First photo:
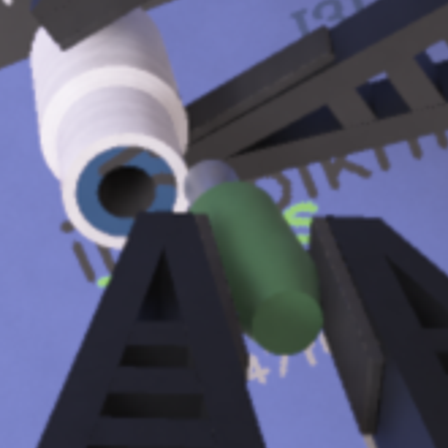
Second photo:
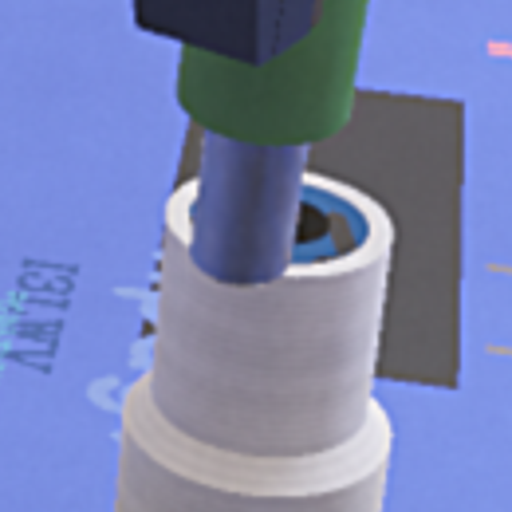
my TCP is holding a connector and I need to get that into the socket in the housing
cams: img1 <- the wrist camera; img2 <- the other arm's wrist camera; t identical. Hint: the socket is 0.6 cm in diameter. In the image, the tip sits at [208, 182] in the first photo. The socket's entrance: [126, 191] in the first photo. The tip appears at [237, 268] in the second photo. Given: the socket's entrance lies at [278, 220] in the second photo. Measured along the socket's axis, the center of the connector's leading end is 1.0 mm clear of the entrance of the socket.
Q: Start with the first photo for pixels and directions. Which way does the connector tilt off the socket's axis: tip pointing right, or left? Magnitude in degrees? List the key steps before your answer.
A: Tip at [208, 182]
30 mm back along its center line: [283, 317]
If it were straight, that would be at [256, 341]
The difference has a component of 31.9 px right
At about 11.93 px/mm, that's 31.9 / 11.93 = 2.7 mm
Its tail end leans asin(2.7 / 30) = 5° that way, so its tip points left
Final answer: left, 5 deg
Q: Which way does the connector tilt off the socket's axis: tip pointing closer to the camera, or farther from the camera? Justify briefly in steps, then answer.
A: If it were straight, the connector would be seen about 27° from end-on
It's seen about 25° from end-on
Its tail end leans 27 - 25 = 2° closer to the camera, so its tip points farther from the camera
Final answer: farther
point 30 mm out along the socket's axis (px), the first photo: [160, 350]
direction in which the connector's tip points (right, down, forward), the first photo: [-0.07, -0.25, 0.97]
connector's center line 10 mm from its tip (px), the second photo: [260, 115]
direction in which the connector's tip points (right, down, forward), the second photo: [-0.02, 0.84, 0.54]
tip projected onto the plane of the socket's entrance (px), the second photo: [235, 284]
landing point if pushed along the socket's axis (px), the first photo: [207, 178]
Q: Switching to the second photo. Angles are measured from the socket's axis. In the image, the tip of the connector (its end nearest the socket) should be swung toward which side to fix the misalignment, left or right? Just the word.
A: right
